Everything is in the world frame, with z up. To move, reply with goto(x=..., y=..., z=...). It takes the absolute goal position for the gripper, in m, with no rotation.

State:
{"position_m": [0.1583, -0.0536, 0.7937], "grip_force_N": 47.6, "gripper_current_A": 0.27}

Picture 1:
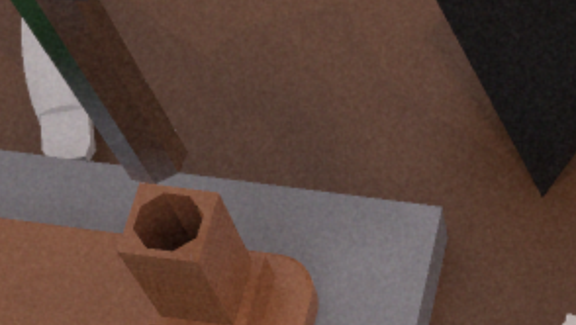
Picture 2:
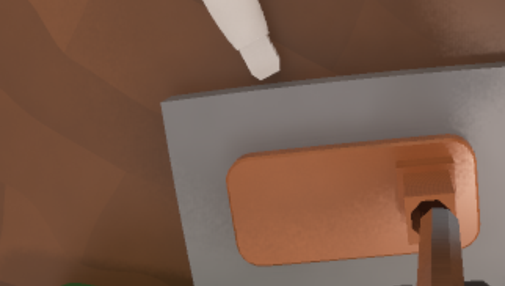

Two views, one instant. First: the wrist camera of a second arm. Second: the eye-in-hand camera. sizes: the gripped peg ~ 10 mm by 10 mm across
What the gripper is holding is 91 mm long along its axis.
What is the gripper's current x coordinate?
0.1583 m
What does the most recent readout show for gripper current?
0.27 A
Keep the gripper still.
goto(x=0.1583, y=-0.0536, z=0.7937)
